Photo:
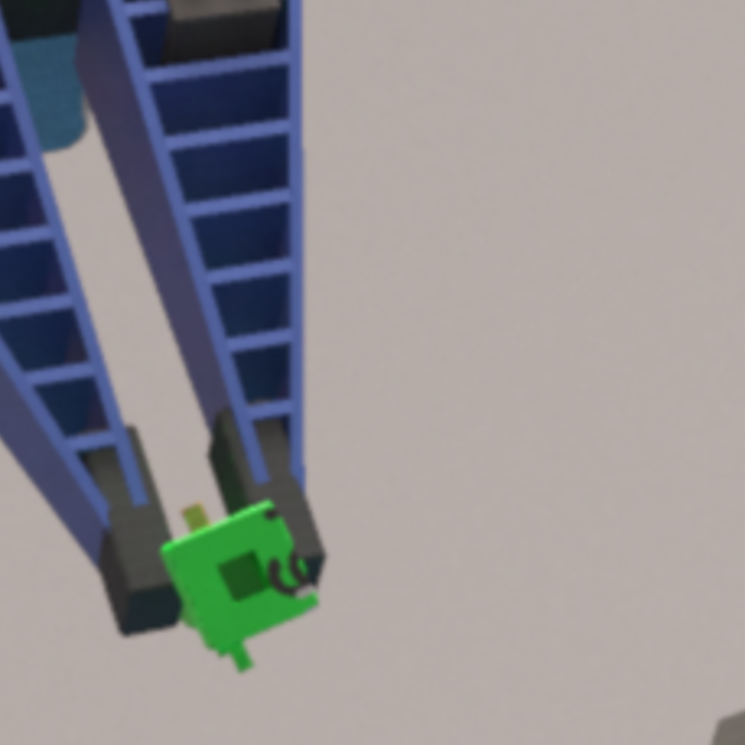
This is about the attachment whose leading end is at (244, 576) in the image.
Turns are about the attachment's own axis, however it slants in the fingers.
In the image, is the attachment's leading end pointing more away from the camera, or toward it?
toward

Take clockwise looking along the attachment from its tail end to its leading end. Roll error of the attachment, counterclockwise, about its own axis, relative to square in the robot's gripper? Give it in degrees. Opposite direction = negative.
-12

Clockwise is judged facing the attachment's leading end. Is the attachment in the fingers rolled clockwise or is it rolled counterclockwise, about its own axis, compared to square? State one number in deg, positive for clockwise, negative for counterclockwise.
-12

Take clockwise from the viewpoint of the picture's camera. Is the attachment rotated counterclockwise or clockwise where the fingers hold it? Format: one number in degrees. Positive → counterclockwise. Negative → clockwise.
12

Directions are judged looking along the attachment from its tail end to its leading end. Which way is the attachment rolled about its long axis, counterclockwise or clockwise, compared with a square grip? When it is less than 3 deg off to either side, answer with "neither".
clockwise
